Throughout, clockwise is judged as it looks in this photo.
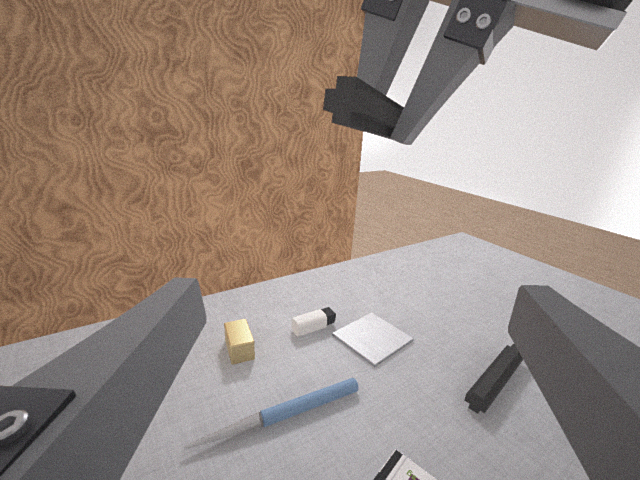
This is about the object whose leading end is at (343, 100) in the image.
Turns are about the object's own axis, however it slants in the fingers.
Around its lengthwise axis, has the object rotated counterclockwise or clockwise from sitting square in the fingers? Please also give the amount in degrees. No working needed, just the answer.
17° counterclockwise
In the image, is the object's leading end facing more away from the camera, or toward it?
Toward
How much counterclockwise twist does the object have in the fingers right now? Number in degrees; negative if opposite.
17
